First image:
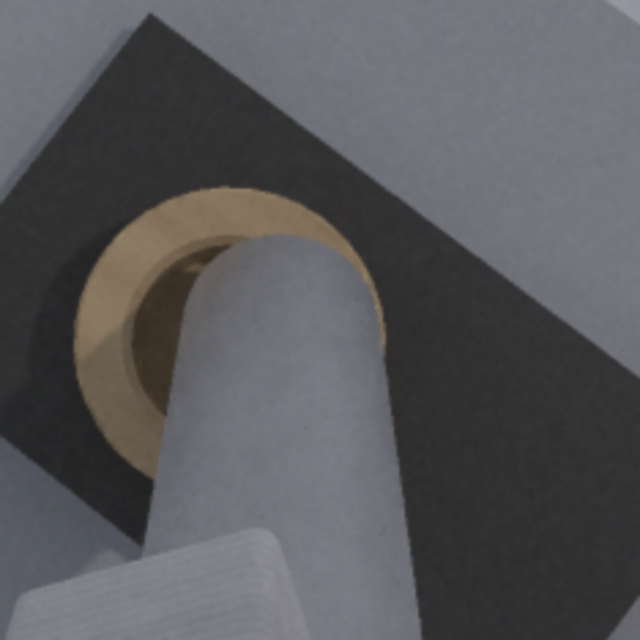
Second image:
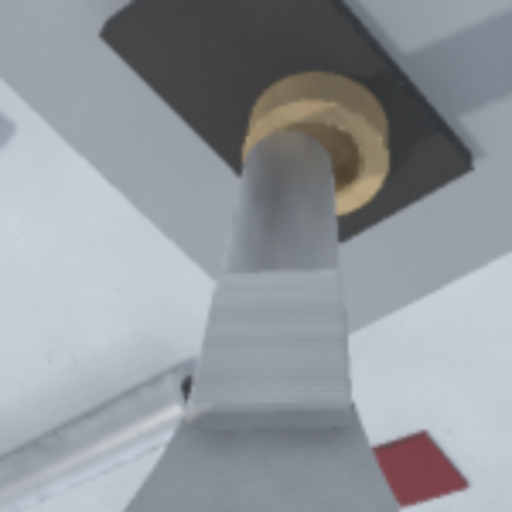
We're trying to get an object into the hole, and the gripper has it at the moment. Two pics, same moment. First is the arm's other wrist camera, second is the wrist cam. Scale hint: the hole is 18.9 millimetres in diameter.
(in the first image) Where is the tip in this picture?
(280, 329)

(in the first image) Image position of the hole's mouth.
(228, 341)

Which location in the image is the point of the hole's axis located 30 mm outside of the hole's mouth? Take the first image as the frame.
(208, 318)

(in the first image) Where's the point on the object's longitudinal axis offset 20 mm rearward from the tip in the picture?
(279, 396)

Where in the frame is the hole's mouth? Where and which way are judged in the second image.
(315, 162)

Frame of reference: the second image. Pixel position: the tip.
(288, 174)

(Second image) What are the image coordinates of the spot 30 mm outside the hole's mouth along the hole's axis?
(305, 258)

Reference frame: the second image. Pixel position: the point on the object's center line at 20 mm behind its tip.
(285, 205)

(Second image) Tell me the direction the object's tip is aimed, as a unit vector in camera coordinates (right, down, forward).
[0.05, -0.22, 0.97]

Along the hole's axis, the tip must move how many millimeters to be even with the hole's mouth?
5.1 mm

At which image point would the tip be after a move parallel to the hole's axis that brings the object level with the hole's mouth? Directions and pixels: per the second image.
(290, 160)

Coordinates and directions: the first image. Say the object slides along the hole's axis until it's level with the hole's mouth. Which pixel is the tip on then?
(282, 332)

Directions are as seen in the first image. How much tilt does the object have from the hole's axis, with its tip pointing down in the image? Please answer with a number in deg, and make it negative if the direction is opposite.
-21

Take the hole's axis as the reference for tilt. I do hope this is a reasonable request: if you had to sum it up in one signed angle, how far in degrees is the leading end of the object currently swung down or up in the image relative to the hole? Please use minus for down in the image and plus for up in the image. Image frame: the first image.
+21°

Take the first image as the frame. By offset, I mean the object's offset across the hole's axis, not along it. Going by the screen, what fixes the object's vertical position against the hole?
Bring it lower

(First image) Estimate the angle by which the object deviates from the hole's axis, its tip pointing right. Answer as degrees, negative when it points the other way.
-1

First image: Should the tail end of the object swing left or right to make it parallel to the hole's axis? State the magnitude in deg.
Left, 1°
